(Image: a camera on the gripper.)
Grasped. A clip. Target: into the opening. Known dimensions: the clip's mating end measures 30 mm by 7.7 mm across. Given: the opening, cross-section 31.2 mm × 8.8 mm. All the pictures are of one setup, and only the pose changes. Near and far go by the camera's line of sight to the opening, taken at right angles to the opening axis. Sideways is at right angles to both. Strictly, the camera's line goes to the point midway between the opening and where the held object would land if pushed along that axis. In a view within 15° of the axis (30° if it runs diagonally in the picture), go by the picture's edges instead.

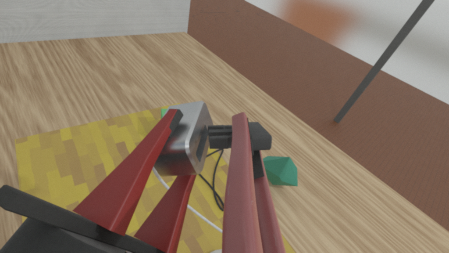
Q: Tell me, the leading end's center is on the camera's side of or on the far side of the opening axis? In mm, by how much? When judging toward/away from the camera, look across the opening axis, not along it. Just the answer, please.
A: Camera's side, 3.3 mm

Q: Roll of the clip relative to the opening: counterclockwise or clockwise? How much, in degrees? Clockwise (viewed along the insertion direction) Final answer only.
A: Clockwise, 20.9°
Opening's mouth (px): [202, 142]
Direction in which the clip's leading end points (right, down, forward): [-0.99, 0.03, -0.11]

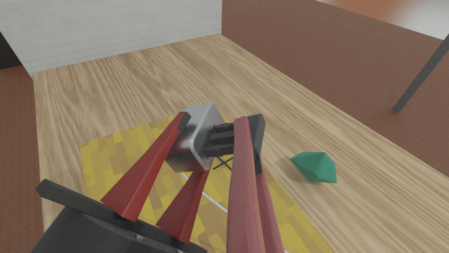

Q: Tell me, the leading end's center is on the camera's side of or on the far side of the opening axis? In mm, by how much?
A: 0.0 mm

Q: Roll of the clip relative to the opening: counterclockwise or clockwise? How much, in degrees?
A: 0.0°
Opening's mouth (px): [211, 140]
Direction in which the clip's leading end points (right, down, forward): [-0.88, 0.16, 0.45]

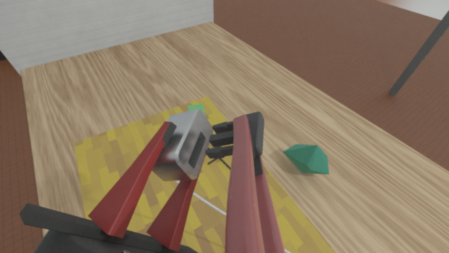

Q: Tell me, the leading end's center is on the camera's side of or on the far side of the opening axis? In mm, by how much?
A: Far side, 2.9 mm

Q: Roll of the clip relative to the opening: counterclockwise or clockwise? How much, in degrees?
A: Counterclockwise, 2.7°
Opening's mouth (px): [197, 149]
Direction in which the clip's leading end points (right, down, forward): [-0.89, 0.19, 0.42]

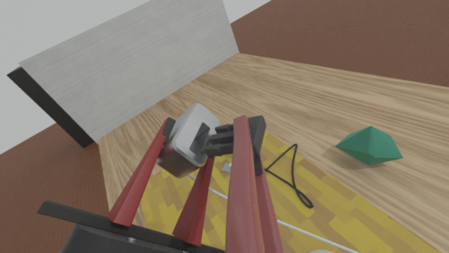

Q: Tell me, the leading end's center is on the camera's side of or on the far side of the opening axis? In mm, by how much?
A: Far side, 3.8 mm

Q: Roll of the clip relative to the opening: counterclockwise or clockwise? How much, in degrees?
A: Clockwise, 4.9°
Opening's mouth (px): [200, 138]
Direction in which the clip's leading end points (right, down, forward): [-0.88, 0.16, 0.45]

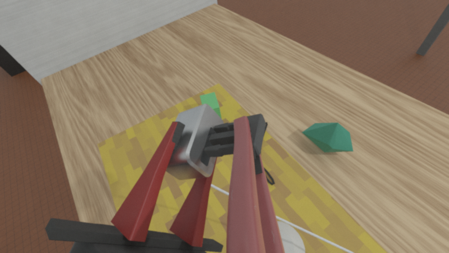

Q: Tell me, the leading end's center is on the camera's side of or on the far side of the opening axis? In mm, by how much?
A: Far side, 3.2 mm

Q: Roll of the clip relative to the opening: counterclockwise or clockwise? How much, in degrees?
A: Clockwise, 9.7°
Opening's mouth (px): [209, 145]
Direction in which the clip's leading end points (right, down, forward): [-0.88, 0.16, 0.45]

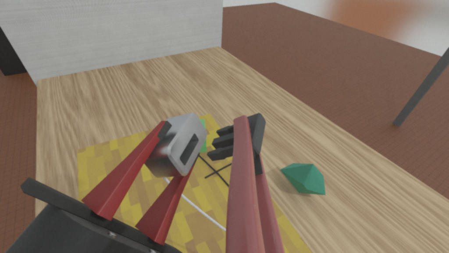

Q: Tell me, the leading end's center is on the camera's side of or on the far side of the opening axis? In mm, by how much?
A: Far side, 0.5 mm

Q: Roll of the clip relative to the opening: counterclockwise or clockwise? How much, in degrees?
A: Counterclockwise, 3.2°
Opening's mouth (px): [189, 148]
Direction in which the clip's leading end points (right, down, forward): [-0.80, 0.27, 0.53]
